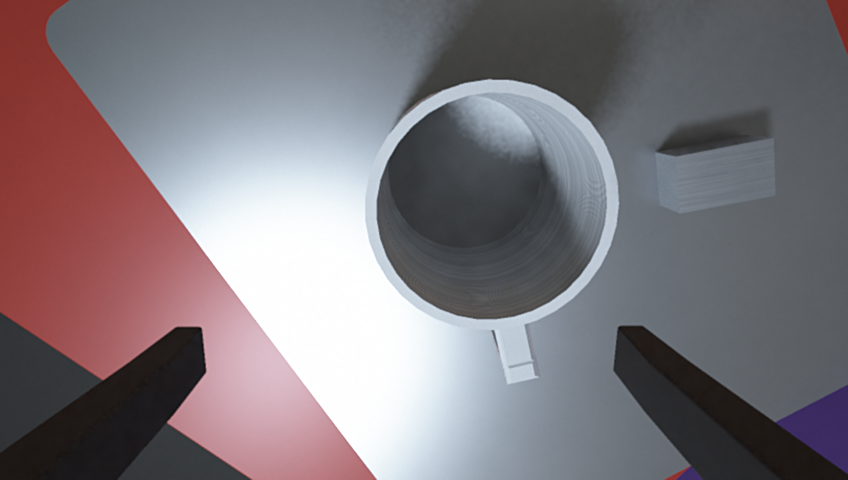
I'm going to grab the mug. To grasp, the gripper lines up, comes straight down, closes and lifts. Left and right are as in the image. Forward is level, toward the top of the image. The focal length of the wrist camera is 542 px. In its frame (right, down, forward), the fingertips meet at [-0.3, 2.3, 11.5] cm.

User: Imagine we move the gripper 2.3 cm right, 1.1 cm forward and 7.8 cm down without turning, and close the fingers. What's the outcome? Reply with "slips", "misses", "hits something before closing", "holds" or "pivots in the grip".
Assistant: holds

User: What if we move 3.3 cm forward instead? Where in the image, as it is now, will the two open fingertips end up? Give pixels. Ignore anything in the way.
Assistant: [187, 196] and [629, 197]

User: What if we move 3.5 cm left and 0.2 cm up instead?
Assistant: [30, 356] and [452, 355]
